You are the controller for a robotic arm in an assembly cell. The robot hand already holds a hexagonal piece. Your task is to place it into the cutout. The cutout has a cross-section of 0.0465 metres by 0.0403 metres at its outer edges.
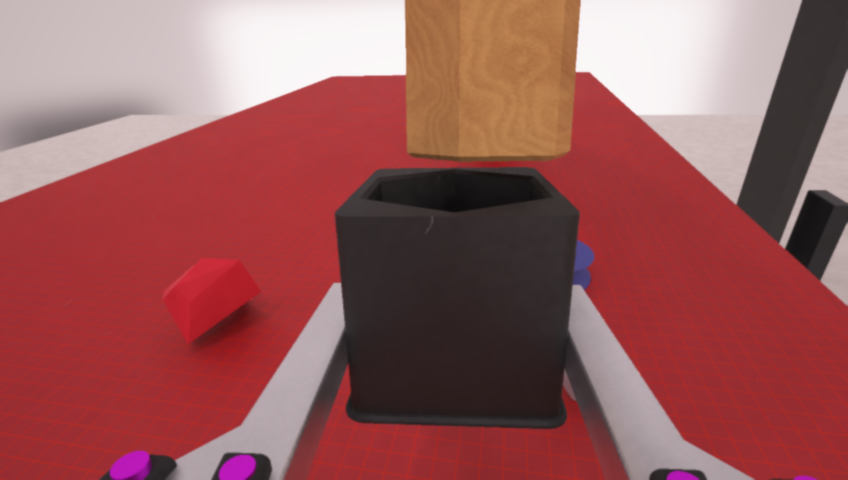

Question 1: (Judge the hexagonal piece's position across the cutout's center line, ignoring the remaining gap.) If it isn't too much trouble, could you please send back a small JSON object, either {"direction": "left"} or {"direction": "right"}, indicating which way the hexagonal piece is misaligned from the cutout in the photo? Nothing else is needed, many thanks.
{"direction": "right"}
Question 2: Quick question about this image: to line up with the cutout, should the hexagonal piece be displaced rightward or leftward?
It should be displaced leftward.
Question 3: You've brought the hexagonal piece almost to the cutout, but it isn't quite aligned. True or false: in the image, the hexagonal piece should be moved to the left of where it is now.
True
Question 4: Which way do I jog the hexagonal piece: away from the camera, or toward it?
toward
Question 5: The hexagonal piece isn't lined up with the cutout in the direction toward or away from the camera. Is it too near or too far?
Too far
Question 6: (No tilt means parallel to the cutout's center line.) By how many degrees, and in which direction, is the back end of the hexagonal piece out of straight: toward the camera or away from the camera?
5°, away from the camera
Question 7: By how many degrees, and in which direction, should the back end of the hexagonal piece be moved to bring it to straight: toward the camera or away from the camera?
5°, toward the camera
